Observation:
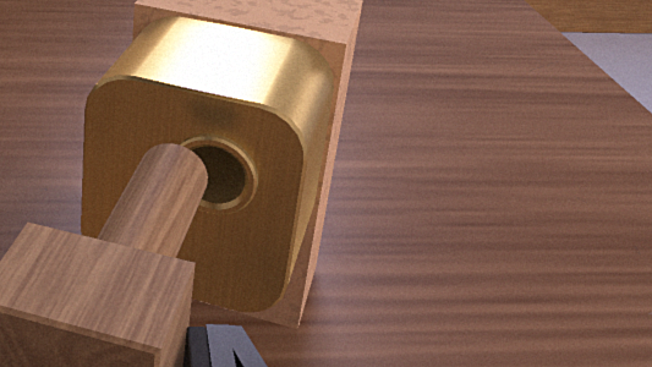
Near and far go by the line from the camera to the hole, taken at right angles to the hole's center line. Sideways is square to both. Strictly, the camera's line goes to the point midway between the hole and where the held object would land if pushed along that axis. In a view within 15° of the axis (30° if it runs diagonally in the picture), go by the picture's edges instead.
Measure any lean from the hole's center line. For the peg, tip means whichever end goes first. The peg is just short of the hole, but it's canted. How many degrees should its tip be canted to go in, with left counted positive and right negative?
-2.5°

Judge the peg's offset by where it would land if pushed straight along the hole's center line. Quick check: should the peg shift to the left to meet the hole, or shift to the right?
It should shift to the right.

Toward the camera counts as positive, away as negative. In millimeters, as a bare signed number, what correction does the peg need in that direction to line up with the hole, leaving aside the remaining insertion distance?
-5

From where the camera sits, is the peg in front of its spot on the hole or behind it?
in front
